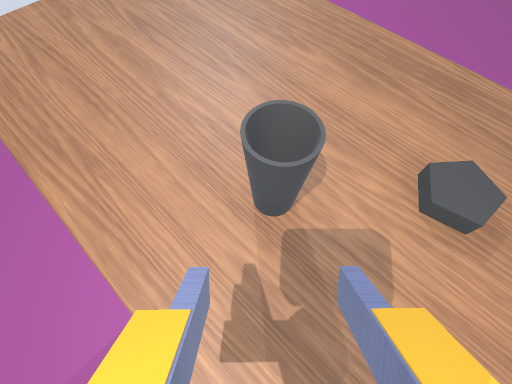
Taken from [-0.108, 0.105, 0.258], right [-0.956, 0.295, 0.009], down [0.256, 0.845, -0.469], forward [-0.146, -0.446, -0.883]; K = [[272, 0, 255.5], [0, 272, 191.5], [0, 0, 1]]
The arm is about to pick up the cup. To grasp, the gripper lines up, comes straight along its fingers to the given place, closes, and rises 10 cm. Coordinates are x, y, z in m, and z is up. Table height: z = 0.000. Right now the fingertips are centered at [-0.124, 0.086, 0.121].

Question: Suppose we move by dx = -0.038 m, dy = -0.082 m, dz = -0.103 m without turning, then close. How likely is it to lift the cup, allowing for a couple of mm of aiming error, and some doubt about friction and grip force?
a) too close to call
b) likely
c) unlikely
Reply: a

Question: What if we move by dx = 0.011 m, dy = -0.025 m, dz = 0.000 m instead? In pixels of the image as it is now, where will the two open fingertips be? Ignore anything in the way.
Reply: [179, 241] and [298, 241]

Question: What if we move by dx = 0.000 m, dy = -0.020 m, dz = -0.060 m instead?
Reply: [215, 270] and [302, 269]

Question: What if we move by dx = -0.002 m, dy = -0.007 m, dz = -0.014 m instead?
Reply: [214, 273] and [328, 272]

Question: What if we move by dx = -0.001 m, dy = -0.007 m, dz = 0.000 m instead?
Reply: [209, 269] and [334, 269]
